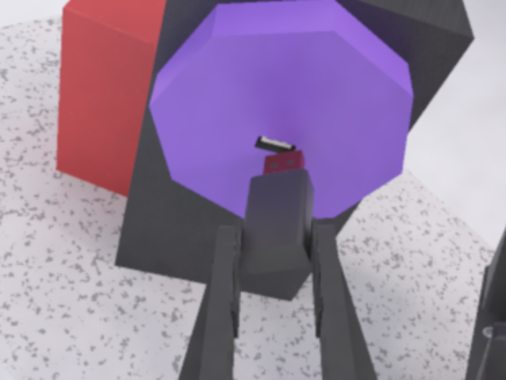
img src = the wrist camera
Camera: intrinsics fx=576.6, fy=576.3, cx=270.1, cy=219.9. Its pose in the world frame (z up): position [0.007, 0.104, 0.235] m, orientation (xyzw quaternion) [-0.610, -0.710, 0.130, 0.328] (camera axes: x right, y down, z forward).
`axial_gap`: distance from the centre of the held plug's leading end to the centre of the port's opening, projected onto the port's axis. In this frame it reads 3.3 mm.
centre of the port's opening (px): (275, 146)
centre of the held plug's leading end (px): (285, 157)
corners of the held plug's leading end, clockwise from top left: (264, 155), (301, 148), (305, 159), (268, 166)
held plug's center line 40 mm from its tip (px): (275, 255)
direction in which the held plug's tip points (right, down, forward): [0.08, -0.73, 0.68]
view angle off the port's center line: 44°
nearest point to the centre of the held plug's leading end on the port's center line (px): (274, 154)
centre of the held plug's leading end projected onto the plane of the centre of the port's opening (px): (285, 150)

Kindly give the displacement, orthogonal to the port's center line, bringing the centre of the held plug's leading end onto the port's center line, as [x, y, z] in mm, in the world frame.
[0.0, -3.5, 0.3]

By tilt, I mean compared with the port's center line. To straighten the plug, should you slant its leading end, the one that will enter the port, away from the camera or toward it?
toward

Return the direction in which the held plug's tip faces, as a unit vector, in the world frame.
[-1.00, 0.06, -0.06]

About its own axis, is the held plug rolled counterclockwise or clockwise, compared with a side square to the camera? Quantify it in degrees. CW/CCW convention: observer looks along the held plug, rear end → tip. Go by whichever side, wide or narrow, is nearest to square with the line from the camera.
counterclockwise, 20°

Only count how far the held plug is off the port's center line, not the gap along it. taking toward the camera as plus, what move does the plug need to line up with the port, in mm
+1.3 mm

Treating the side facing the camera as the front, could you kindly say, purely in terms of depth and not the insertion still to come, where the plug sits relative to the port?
Behind it

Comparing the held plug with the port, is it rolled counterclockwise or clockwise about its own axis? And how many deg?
counterclockwise, 35°

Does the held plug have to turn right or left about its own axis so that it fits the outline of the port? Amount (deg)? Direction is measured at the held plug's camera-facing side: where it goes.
right, 35°

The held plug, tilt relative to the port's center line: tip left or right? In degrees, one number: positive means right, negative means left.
3

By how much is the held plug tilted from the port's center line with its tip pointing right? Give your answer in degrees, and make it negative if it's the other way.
3

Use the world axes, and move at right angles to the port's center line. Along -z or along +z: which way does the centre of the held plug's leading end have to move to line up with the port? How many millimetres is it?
+z, 0.3 mm

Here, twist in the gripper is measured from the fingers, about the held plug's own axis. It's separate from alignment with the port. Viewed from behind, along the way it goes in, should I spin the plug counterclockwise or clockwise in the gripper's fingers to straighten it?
clockwise

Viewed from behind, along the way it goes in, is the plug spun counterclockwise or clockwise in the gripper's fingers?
counterclockwise
